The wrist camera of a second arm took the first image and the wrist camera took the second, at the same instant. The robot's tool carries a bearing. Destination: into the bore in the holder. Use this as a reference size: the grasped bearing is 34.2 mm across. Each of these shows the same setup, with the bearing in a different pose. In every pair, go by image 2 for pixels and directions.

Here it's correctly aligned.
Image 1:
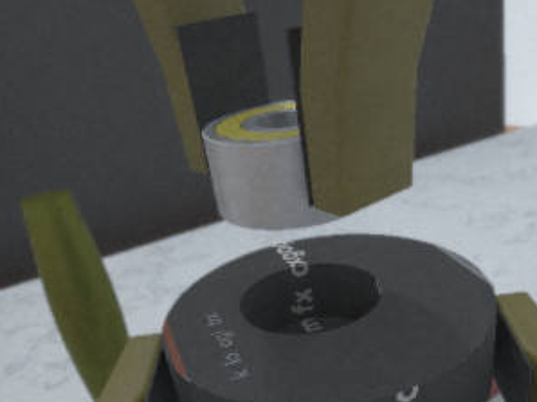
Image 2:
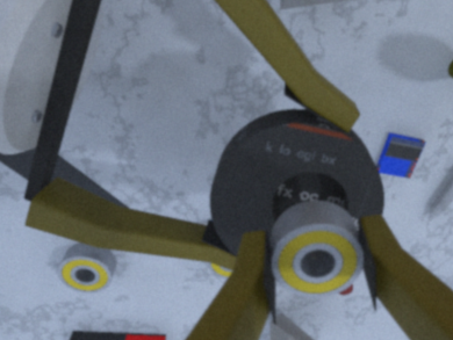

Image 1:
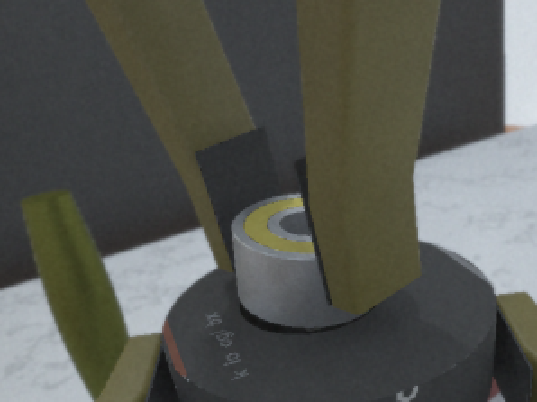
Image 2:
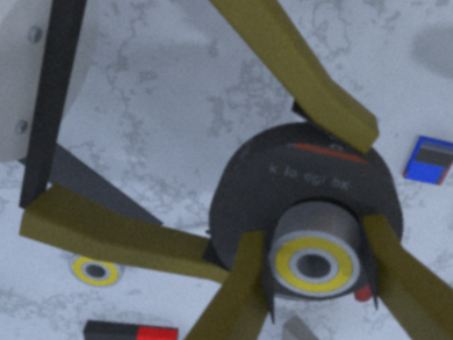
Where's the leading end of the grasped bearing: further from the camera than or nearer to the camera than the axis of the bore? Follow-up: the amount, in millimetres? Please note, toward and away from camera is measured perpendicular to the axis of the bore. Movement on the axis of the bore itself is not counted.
0.0 mm
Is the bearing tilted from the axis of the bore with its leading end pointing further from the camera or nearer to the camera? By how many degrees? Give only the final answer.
nearer, 4°
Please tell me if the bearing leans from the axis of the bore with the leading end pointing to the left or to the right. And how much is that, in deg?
right, 6°
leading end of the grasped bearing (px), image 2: (318, 236)
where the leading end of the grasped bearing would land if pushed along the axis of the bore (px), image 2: (318, 233)

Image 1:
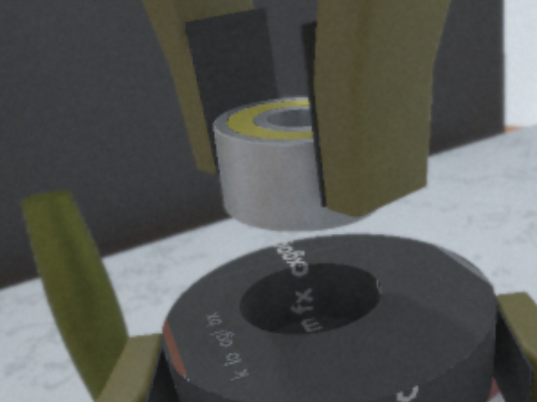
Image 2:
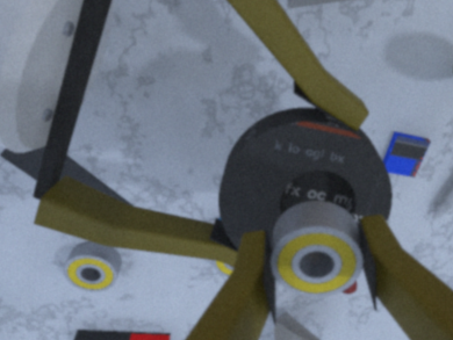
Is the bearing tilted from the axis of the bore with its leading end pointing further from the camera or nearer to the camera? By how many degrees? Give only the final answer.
nearer, 2°
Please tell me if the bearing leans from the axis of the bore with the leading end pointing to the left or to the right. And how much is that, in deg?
right, 4°
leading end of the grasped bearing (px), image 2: (315, 237)
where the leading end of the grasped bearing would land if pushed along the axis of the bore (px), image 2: (311, 206)
